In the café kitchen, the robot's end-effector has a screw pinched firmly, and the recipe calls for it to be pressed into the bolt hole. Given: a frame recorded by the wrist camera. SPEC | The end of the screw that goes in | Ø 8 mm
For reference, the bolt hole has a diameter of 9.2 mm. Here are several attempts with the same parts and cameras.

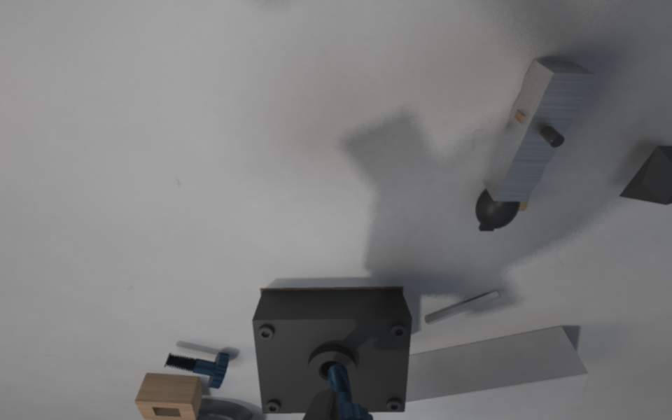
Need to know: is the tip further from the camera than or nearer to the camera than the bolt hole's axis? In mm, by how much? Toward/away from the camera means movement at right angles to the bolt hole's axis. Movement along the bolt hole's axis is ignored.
Nearer, 4.1 mm

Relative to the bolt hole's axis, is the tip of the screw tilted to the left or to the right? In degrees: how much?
Left, 4.3°

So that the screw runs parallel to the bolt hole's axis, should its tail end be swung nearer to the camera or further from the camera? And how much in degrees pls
Further, 6.8°

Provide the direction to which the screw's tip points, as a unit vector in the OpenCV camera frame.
[-0.07, -0.21, 0.97]

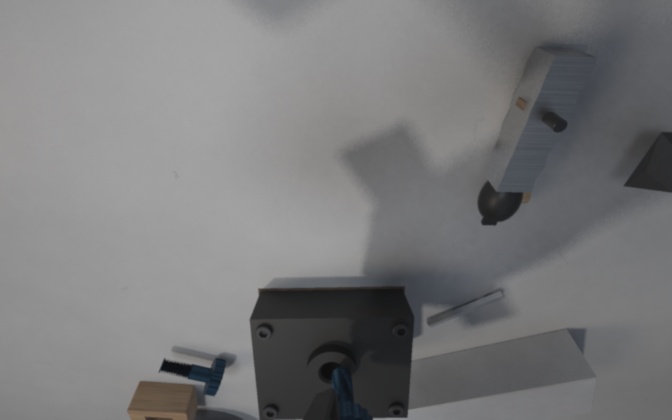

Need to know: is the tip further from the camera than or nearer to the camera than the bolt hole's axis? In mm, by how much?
Further, 0.5 mm

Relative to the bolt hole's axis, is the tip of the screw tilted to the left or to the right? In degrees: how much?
Left, 0.7°

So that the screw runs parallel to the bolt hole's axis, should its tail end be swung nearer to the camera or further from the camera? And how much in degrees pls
Further, 7.2°

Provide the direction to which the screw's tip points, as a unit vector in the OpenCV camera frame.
[-0.01, -0.17, 0.99]

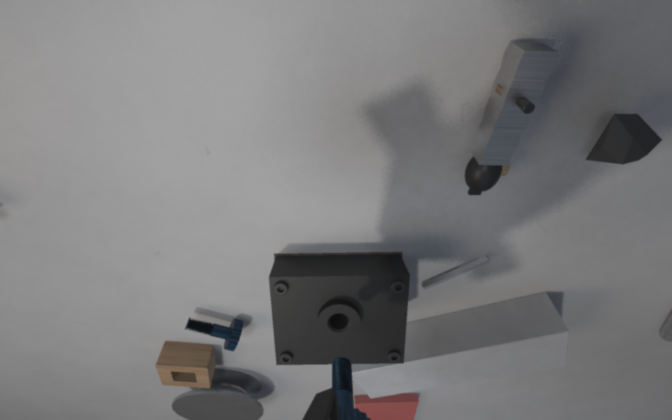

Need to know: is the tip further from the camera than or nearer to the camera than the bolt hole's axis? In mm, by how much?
Nearer, 0.3 mm

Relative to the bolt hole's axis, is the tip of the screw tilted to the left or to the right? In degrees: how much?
Right, 0.7°

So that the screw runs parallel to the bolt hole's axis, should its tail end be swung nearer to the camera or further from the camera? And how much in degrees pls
Nearer, 1.6°

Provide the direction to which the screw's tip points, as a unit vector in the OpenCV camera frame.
[0.01, -0.35, 0.93]

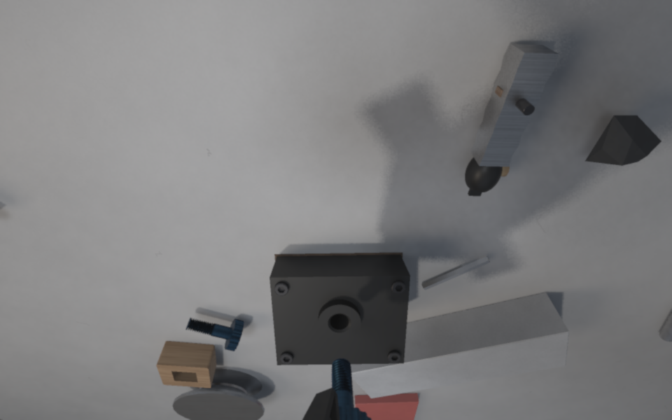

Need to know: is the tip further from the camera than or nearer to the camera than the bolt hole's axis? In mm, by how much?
0.0 mm

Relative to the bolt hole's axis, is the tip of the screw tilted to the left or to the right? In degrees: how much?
0.0°

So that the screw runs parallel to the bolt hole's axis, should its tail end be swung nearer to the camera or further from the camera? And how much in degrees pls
0.0°

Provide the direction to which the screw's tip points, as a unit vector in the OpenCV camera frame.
[0.00, -0.33, 0.94]

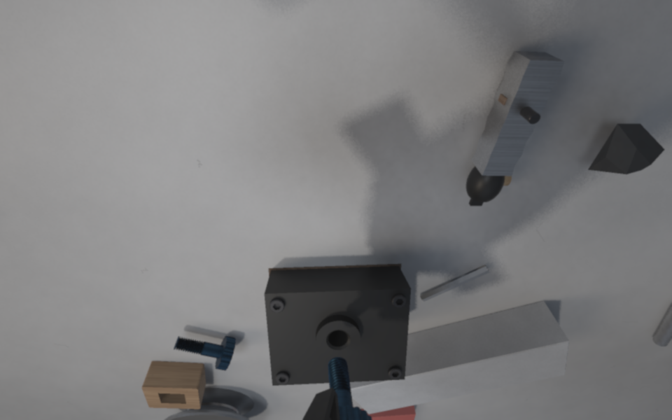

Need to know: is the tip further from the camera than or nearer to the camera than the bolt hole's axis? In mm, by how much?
Nearer, 3.3 mm

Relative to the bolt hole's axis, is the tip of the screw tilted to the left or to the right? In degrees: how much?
Left, 0.8°

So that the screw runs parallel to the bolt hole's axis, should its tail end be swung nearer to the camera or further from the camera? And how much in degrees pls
Nearer, 2.3°

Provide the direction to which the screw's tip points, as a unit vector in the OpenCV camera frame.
[-0.06, -0.35, 0.94]

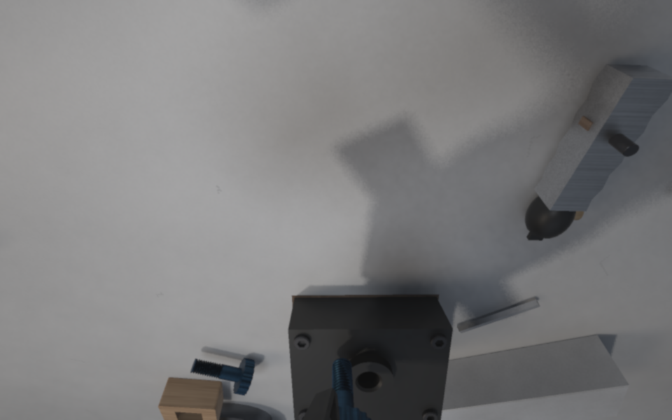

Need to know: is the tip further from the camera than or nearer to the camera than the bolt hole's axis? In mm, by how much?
Nearer, 9.7 mm

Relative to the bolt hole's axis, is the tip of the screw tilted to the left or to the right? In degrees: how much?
0.0°

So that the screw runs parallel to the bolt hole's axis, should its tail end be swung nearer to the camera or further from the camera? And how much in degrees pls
0.0°

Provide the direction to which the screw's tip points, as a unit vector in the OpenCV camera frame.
[0.01, -0.33, 0.94]

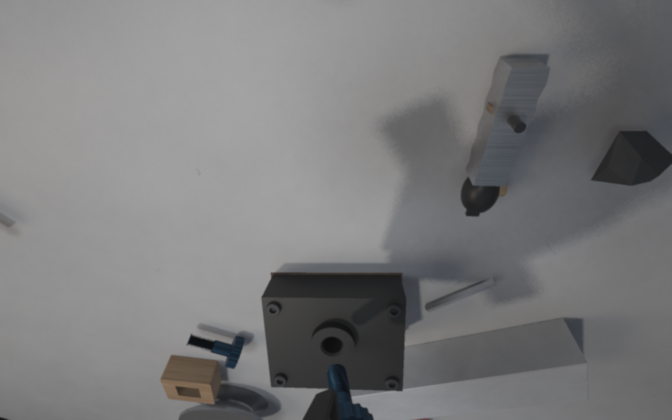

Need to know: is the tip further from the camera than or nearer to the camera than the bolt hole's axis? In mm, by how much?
Nearer, 3.2 mm

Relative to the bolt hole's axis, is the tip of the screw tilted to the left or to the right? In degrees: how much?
Left, 9.2°

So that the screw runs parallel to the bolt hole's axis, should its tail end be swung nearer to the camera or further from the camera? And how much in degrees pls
Further, 5.6°

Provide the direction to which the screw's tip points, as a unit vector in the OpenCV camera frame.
[-0.10, -0.21, 0.97]

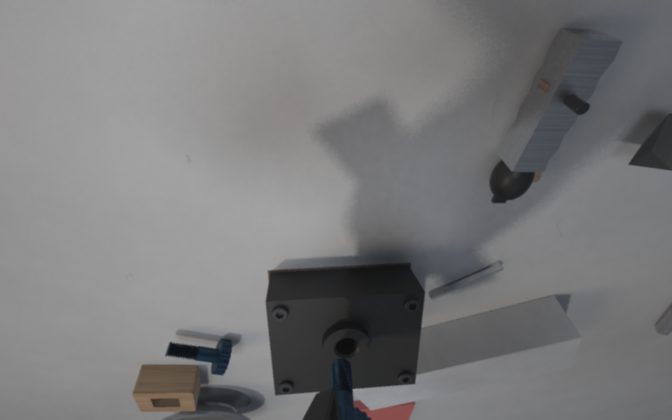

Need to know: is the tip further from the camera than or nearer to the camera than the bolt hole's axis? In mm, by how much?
Further, 0.8 mm

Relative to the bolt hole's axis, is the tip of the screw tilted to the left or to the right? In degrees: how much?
Right, 4.3°

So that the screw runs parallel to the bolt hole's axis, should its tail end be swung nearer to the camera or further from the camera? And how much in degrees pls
Further, 2.8°

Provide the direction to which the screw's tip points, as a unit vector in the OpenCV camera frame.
[0.00, -0.33, 0.94]
